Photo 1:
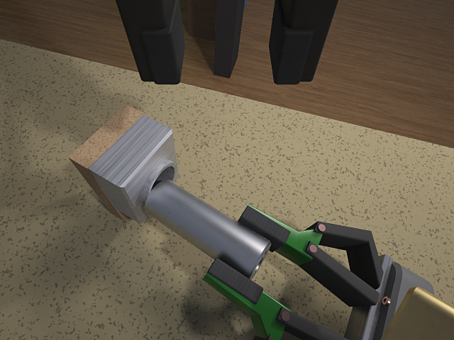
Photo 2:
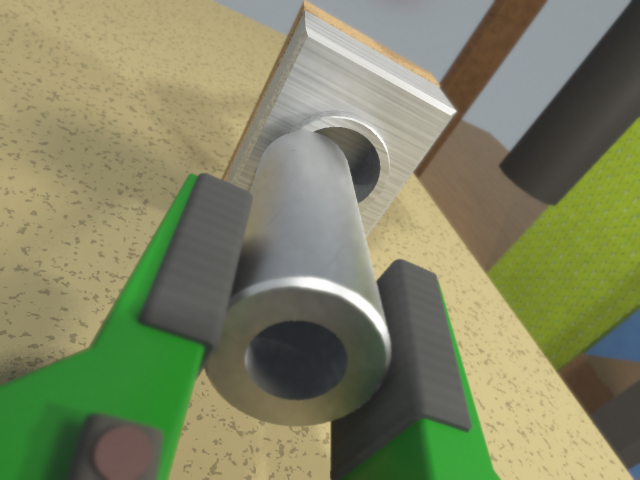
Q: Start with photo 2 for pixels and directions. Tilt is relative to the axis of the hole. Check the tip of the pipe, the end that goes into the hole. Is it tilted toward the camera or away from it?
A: Away from it
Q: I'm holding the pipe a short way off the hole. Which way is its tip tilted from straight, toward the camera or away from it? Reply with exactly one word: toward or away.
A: away
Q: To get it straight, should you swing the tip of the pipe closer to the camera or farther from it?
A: closer
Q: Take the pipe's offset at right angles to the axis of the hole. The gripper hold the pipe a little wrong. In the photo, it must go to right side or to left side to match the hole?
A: Right side
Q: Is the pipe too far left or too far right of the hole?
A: left
